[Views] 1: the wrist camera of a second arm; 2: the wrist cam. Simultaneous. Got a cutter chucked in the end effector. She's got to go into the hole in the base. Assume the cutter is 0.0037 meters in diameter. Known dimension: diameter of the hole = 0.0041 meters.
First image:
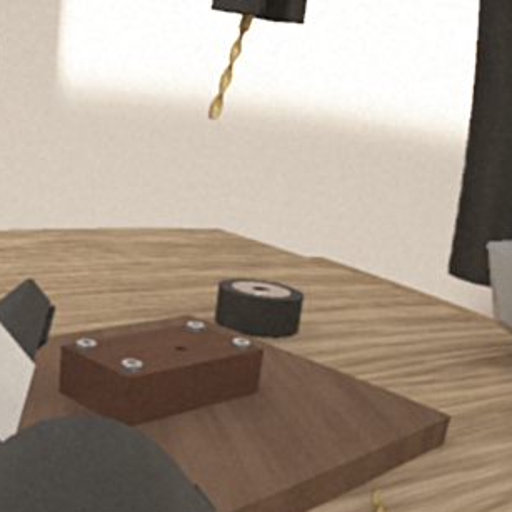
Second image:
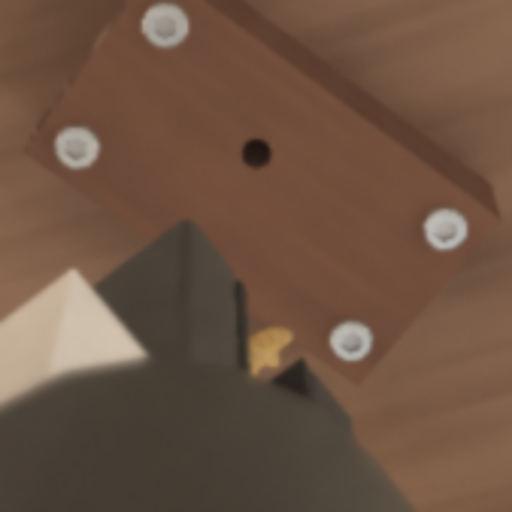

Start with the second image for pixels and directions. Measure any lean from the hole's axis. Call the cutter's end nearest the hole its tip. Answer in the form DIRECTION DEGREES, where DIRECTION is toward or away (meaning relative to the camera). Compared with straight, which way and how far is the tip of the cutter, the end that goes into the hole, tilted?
away 11.4
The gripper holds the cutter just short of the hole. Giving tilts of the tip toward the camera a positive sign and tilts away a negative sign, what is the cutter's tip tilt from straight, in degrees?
-11.4°
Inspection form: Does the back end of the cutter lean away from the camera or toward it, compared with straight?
The back end leans 11.4° toward the camera.
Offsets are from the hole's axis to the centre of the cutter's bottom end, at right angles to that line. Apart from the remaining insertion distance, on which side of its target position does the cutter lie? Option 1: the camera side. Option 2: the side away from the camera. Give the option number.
1
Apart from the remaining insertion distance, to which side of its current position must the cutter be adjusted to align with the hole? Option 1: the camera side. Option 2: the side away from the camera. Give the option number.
2
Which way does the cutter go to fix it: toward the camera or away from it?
Away from the camera, 3.1 mm.
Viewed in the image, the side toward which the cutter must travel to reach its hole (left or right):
Left
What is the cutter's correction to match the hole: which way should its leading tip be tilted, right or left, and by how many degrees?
Left, 11.8 degrees
